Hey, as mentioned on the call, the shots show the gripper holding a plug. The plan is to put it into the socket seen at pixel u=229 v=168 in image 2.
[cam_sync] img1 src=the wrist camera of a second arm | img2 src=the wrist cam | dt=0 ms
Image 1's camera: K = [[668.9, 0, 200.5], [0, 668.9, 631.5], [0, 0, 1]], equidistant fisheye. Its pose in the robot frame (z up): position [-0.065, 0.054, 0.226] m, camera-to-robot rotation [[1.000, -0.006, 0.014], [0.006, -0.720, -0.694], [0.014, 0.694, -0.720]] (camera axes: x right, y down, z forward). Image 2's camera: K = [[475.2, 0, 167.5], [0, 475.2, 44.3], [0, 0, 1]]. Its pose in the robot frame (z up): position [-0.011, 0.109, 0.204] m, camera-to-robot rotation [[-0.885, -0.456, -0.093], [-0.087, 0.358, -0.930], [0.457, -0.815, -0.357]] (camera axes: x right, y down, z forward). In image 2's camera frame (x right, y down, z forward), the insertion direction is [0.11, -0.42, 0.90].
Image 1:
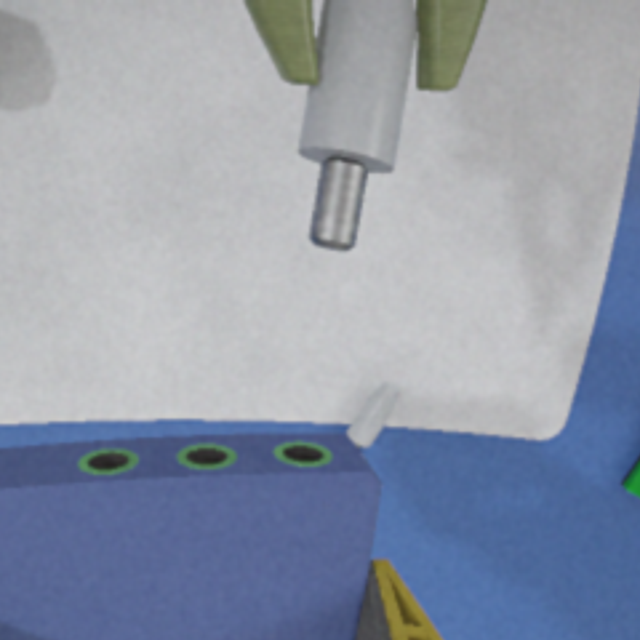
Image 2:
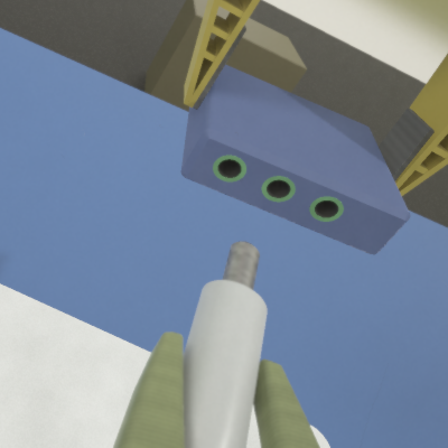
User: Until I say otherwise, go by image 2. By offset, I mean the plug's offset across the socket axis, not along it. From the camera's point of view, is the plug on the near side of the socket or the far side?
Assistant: The near side.
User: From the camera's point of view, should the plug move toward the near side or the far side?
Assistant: Toward the far side.
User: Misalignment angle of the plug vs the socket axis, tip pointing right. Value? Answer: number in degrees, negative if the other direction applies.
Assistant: 13
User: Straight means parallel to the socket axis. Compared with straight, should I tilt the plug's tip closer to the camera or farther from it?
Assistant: Farther from the camera.
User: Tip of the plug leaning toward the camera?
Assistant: Yes
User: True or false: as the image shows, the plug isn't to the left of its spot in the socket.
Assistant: True
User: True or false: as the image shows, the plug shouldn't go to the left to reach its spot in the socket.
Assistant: False
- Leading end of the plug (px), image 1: (330, 248)
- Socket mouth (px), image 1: (303, 454)
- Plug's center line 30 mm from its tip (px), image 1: (368, 21)
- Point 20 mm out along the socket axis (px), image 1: (312, 315)
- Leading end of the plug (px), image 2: (245, 248)
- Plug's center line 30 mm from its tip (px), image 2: (204, 432)
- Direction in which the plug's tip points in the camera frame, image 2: [0.32, -0.47, 0.82]
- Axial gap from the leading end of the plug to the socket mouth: 30 mm
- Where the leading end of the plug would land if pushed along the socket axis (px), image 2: (241, 150)
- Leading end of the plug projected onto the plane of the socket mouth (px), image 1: (313, 474)
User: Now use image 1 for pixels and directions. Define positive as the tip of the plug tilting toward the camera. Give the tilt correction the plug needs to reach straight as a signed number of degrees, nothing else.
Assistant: -11
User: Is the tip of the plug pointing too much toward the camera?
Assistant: Yes
